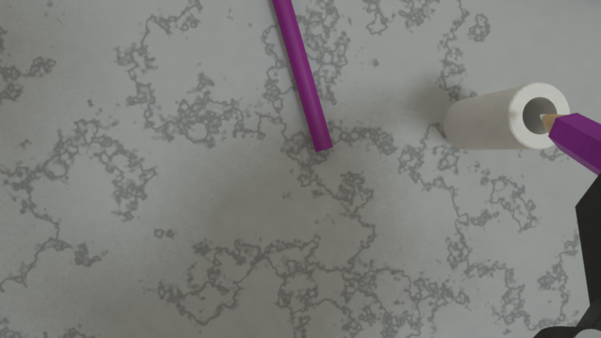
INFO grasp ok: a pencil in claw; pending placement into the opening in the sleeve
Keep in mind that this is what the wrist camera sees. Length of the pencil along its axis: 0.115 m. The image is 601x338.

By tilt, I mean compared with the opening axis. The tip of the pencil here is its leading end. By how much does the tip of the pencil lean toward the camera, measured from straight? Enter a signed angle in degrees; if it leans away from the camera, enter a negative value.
-12°

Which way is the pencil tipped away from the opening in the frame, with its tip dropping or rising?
rising

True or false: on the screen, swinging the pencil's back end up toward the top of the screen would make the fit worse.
False

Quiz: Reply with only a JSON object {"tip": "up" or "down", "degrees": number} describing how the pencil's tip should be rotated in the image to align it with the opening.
{"tip": "down", "degrees": 15}

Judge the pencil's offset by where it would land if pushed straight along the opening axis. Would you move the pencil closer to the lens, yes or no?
No

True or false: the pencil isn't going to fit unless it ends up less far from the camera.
False

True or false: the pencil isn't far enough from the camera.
True
